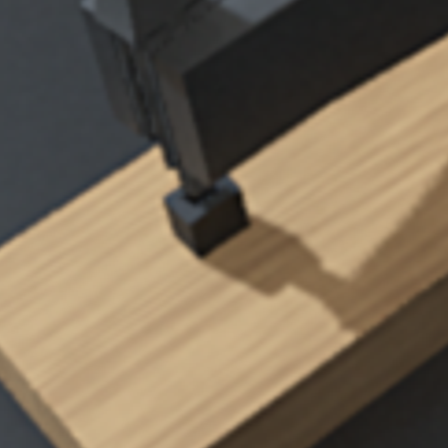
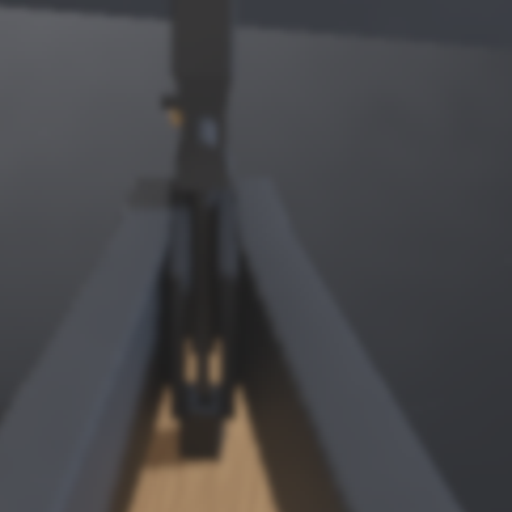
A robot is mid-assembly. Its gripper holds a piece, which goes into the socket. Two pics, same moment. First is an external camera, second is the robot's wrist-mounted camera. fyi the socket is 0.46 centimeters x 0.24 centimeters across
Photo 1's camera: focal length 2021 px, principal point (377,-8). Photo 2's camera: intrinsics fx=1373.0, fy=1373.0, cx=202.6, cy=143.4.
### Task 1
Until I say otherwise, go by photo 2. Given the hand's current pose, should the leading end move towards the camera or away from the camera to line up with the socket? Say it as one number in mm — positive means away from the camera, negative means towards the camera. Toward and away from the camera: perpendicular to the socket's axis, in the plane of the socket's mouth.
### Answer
0.0
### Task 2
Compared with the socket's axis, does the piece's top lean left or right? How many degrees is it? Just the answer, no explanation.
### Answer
0°
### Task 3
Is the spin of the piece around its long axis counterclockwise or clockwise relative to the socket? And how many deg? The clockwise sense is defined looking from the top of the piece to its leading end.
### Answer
Can't tell exactly from this view: probably between 12° clockwise and 19° counterclockwise. I'd look again from closer, or from another side.
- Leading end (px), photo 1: (199,184)
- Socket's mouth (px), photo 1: (202,192)
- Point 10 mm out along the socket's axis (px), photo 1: (187,138)
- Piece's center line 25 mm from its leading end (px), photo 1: (160,41)
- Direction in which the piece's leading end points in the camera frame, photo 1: [0.11, 0.71, 0.70]
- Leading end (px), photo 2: (203,387)
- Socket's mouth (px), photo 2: (203,397)
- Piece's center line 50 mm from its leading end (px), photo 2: (203,26)
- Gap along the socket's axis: 1.5 mm
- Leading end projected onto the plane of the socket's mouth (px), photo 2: (203,397)
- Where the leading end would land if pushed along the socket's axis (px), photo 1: (201,192)
